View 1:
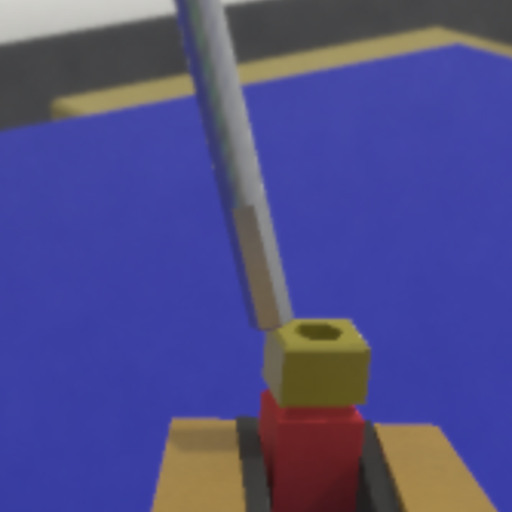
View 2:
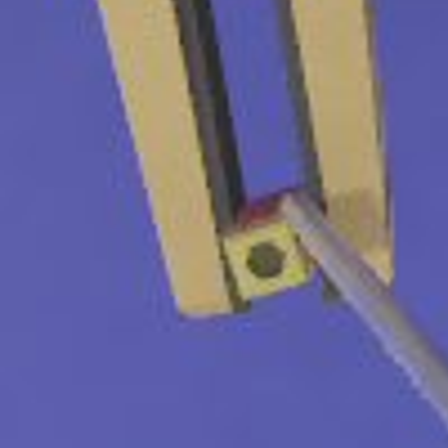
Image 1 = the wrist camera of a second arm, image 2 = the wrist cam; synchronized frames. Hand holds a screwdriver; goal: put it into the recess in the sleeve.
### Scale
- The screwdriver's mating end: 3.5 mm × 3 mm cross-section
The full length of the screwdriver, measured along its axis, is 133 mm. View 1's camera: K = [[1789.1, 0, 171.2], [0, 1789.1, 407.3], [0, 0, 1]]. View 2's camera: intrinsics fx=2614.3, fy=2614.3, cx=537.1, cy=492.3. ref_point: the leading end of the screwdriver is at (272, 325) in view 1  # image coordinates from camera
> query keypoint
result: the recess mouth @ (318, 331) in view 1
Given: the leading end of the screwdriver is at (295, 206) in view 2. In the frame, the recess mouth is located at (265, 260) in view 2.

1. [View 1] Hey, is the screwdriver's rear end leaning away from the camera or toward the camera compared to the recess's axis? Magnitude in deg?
Away, 5 degrees
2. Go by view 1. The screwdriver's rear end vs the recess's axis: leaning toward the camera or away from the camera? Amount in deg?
Away, 5 degrees
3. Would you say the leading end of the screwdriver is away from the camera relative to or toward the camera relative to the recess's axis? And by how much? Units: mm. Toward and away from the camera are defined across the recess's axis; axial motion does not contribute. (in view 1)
Toward, 5.9 mm
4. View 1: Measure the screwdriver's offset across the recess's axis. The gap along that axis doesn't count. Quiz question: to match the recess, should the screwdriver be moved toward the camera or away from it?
Away from it
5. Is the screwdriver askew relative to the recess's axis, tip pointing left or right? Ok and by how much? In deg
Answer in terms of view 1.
Right, 17 degrees
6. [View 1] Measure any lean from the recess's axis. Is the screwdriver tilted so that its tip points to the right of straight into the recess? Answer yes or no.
yes
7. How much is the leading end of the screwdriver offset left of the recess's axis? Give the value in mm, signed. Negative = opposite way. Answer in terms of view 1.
3.7
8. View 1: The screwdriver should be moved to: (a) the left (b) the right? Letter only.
b
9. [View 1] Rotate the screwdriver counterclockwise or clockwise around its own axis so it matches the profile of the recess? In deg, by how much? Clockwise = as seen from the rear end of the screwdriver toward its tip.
Unclear from this view: somewhere between 13 degrees clockwise and 19 degrees counterclockwise. A closer look or another angle would help.
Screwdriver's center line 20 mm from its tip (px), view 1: (214, 75)
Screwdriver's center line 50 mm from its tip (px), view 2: (418, 353)
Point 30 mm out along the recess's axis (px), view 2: (232, 326)
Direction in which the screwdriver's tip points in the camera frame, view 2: [-0.29, -0.35, 0.89]
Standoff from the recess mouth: 2.4 mm
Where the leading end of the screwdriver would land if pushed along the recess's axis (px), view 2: (297, 201)
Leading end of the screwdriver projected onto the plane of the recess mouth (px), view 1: (270, 354)
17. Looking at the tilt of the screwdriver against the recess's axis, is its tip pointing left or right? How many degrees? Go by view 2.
Left, 17 degrees
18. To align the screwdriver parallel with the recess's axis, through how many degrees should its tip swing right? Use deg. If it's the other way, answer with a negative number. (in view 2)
17
